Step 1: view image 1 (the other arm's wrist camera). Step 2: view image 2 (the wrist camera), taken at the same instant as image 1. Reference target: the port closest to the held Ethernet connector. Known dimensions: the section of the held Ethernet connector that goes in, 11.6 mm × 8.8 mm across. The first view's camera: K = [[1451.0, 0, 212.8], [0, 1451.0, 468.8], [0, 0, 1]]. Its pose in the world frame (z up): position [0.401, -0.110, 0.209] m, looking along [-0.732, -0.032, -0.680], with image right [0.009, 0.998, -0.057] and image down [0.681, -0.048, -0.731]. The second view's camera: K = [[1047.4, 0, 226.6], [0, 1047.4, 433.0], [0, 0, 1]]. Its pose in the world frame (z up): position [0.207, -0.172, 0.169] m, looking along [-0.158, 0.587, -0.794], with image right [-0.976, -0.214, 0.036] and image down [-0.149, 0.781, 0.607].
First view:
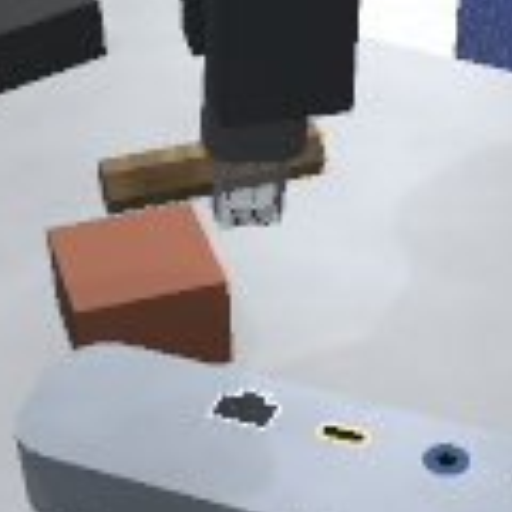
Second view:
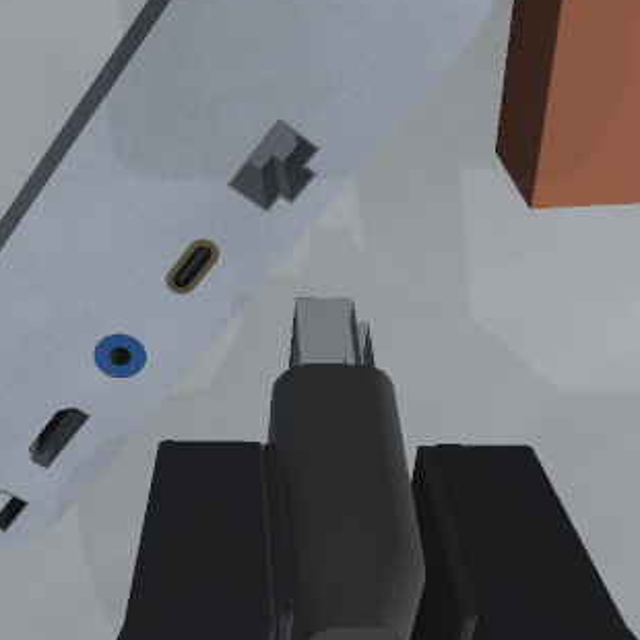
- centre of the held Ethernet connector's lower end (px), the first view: (245, 216)
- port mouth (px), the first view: (244, 410)
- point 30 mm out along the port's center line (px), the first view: (238, 288)
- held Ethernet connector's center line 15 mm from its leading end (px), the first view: (252, 143)
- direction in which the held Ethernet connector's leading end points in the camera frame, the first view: [-0.06, 0.72, 0.69]
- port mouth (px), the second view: (273, 166)
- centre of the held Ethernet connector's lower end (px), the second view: (319, 336)
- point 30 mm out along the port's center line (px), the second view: (289, 262)
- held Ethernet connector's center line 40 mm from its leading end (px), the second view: (346, 609)
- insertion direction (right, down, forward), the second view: [-0.04, -0.61, 0.79]
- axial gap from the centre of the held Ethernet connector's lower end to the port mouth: 4.36 cm
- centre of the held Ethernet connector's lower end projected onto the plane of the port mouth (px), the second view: (289, 183)
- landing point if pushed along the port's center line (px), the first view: (254, 400)
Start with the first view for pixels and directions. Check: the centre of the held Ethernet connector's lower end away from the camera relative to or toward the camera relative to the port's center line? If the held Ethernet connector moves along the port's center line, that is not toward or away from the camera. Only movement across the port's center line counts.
away
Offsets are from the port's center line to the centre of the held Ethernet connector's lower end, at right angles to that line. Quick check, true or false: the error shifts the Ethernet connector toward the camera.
False
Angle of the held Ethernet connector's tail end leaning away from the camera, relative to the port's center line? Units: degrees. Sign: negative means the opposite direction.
-1
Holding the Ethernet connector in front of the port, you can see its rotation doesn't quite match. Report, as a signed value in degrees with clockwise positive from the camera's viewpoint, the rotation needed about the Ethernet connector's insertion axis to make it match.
+35 degrees
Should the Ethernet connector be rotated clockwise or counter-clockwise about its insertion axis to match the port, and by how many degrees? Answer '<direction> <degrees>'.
clockwise 35
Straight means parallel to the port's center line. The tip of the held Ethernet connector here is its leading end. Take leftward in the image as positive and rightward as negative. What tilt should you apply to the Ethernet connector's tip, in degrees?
-7°
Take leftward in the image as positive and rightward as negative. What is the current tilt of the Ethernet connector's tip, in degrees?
7°
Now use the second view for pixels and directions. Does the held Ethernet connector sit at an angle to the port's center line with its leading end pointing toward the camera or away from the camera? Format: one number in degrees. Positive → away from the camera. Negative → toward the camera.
-6
